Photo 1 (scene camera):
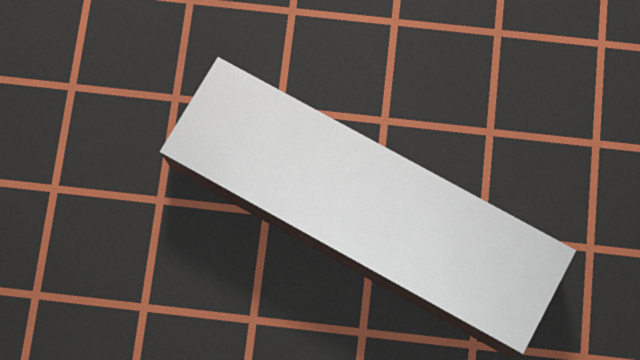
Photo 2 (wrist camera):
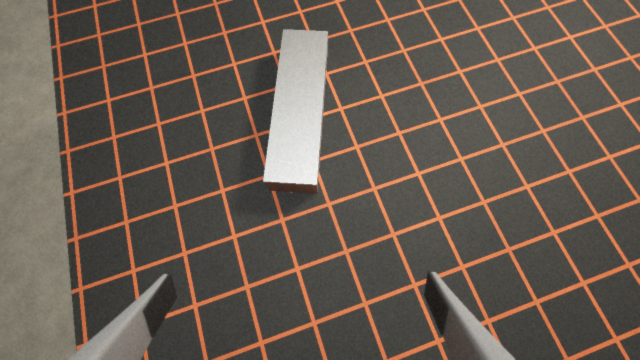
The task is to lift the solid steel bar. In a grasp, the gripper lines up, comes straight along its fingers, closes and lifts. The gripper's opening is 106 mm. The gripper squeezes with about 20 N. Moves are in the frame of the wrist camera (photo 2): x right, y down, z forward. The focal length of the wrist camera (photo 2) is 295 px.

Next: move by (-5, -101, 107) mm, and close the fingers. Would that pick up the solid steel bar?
Yes

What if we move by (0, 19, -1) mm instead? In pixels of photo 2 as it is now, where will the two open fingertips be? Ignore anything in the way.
(173, 330) and (426, 328)

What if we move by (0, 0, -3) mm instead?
(171, 287) and (428, 285)

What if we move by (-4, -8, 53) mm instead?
(211, 240) and (387, 238)

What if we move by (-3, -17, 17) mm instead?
(184, 237) and (405, 235)
